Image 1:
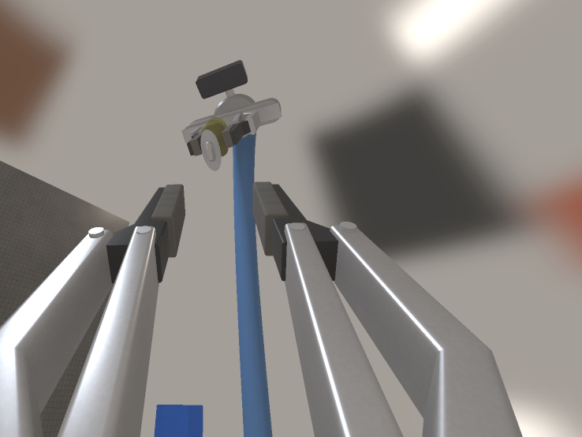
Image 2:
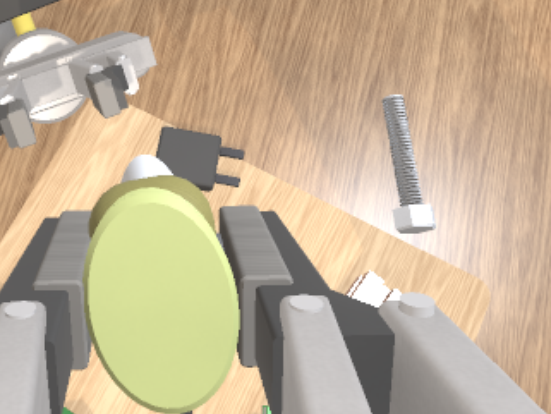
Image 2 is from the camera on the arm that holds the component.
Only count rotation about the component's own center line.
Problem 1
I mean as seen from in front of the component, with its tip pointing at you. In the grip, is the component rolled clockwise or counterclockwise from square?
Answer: Clockwise

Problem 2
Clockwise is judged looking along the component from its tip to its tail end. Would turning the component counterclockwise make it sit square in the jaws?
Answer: Yes

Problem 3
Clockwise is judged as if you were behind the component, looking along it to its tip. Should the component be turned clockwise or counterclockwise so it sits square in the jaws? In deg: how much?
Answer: 8° clockwise

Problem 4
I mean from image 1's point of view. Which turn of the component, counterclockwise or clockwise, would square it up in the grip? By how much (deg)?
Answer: 8° counterclockwise

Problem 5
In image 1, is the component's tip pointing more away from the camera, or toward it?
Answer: Toward
